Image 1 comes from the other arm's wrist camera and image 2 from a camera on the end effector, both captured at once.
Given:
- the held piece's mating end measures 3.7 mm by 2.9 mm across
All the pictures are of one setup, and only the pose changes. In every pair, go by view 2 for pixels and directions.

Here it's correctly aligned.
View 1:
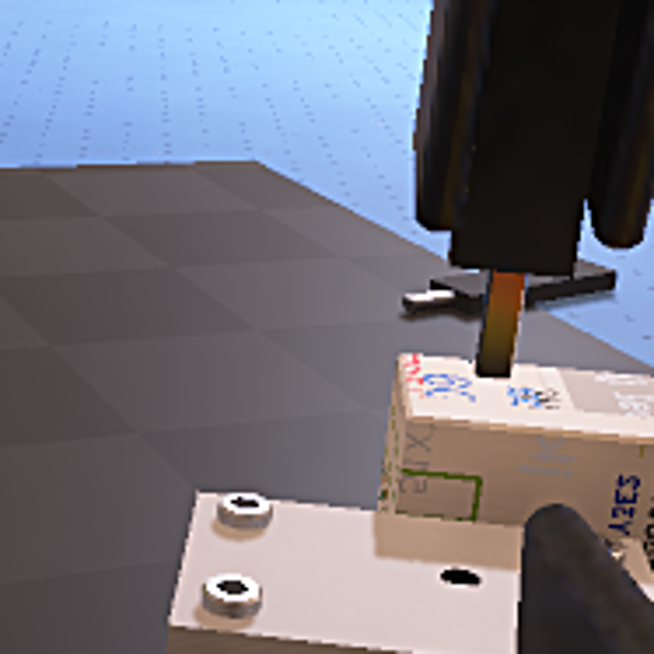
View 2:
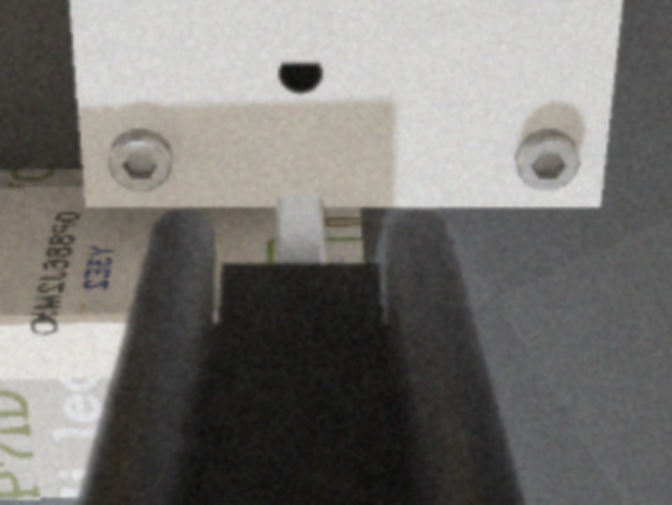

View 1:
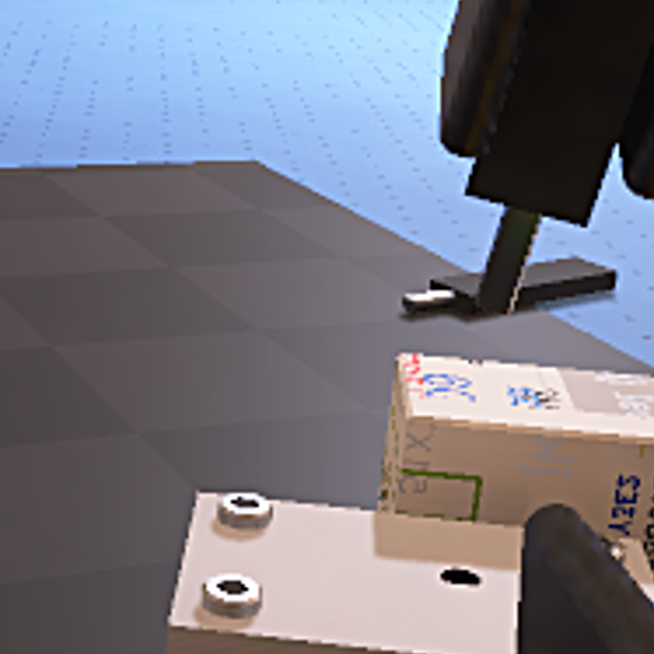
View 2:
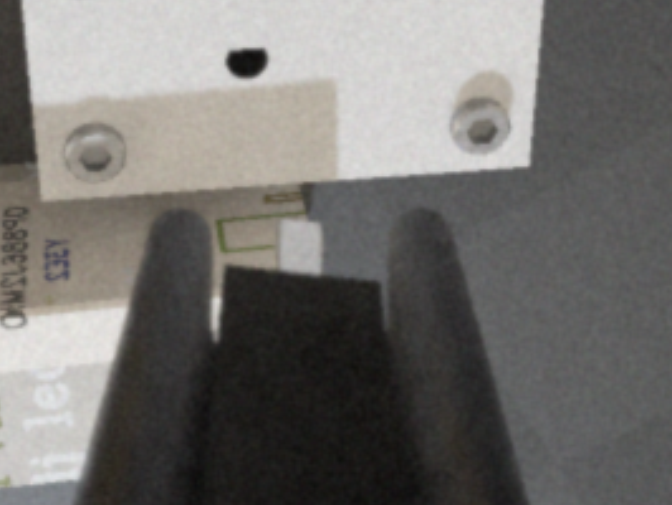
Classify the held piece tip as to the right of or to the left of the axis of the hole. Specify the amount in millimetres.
right, 1 mm

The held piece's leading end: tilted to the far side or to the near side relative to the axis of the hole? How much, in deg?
far side, 10 deg

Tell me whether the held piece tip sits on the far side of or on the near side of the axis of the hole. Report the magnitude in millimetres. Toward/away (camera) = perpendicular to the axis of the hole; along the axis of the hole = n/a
0 mm

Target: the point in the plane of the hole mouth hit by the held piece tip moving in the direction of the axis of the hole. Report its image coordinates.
(257, 60)

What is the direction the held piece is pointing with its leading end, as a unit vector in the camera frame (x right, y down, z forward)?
[0.00, -0.36, 0.93]
